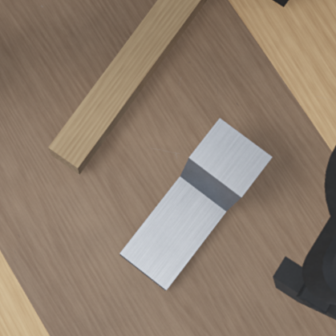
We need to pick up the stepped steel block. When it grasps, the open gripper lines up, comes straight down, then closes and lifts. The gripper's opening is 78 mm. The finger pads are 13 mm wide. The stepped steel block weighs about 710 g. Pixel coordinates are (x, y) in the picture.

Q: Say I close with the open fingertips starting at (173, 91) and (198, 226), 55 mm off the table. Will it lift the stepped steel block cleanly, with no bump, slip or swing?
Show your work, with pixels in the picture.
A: Way in: clear.
The fingers overlap it by 12 mm from their tips.
They meet a corner or a slope.
That's too steep for friction to hold.
Answer: No
